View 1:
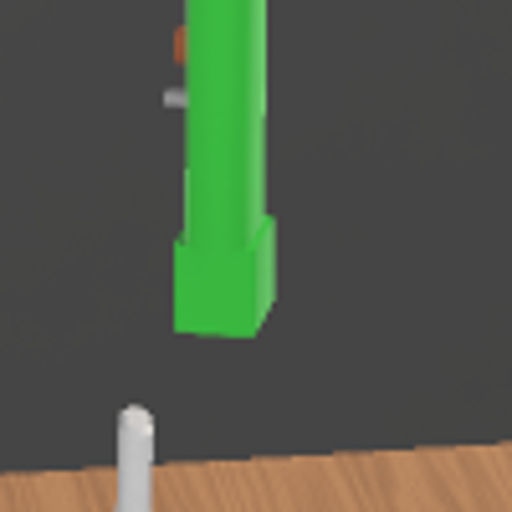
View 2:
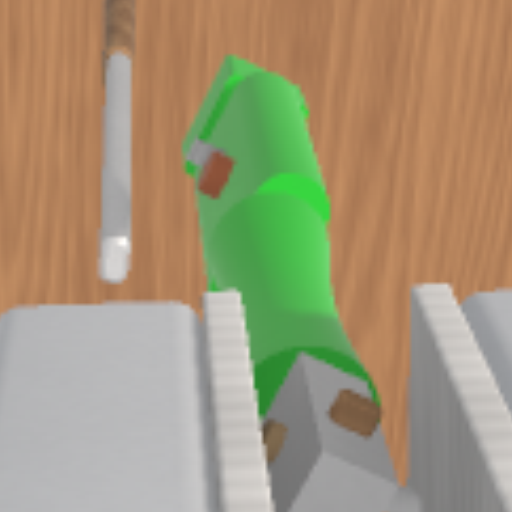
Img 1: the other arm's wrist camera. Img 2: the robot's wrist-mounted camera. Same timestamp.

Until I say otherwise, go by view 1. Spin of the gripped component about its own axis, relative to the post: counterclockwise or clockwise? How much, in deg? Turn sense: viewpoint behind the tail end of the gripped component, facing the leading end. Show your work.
Across its leading end, its midline runs from (184,315) to (264,321)
Matched to the post, that would run from (183,319) to (264,316)
So it's rolled about 19° clockwise
Final answer: clockwise, 19°
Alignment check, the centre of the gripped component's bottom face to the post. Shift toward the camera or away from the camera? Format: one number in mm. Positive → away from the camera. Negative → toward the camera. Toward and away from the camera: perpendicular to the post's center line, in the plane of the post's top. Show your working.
View 1: leading end at (224,318), post at (136,417)
View 2: leading end at (241,118), post at (114,262)
Let g be the gap along the axis, d the offset away from view 1's camera, and s the offset to the right in view 1
s ≈ 7.8 mm
In view 1 it looks 10.0 mm out along the axis: 0.87 g + 0.5 d - 0.01 s = 10.0
In view 2 it looks -13.8 mm out along the axis: 0.42 g - 0.88 d + 0.21 s = -13.8
Solving: g = 1.2 mm, d = 18.1 mm
Final answer: -18.1
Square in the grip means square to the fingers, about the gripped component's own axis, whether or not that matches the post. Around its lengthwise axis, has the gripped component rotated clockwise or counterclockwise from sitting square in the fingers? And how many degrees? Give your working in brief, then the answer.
Across its leading end, its midline runs from (184,315) to (264,321)
Square in the fingers, that would run from (184,321) to (263,314)
So it's rolled about 28° clockwise
Final answer: clockwise, 28°
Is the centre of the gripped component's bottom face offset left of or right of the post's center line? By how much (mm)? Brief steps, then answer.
Leading end at (224,318), post at (136,417)
Gap along the axis ≈ 1.2 mm
Pushed straight on, it lands at (223,329)
Its miss has a component of 82.9 px right
Scale that way ≈ 10.57 px/mm
Offset = 82.9 / 10.57 = 7.8 mm
Final answer: right, 7.8 mm
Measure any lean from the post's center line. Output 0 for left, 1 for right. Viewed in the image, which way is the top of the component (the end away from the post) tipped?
0
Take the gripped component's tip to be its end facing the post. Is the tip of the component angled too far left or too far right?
Too far right
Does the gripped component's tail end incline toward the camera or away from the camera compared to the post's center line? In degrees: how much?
away, 7°
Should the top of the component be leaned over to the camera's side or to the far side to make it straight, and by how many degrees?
To the camera's side, 7 degrees.
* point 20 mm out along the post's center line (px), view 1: (143,221)
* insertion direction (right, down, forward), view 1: [-0.03, 0.89, 0.45]
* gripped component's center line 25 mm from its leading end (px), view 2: (255,187)
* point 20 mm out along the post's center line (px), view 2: (113,355)
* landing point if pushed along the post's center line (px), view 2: (240,113)
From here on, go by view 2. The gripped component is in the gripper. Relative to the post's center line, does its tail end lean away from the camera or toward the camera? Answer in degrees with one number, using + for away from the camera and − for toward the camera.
-7
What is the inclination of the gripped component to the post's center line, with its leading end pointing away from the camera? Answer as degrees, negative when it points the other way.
+7
